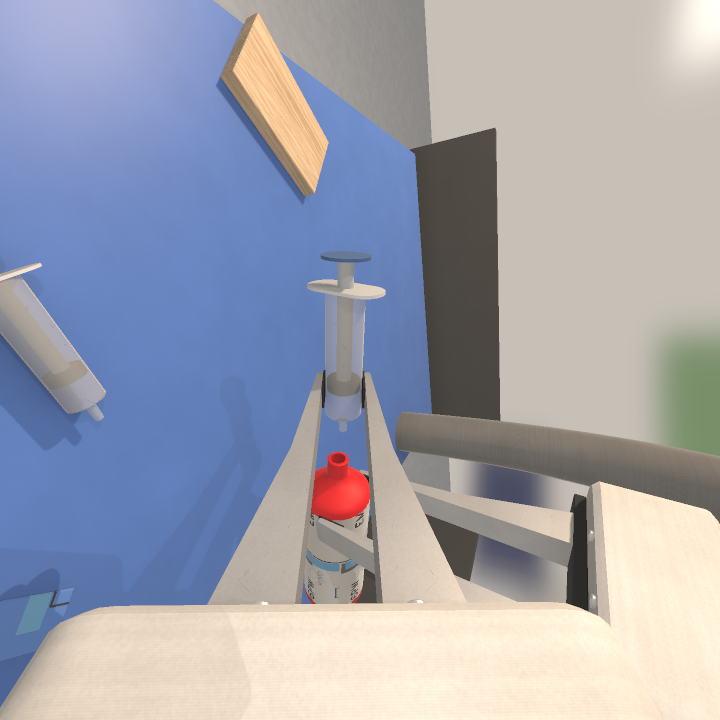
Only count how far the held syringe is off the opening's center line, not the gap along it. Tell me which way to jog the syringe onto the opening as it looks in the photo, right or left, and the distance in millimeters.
Left, 2 millimeters
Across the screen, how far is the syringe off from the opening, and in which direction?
2 mm to the right
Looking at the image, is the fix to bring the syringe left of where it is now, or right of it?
The fix is to bring it left.
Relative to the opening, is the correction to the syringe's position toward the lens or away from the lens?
Toward the lens
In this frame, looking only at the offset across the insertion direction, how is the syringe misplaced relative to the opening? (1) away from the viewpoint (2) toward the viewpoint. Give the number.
1
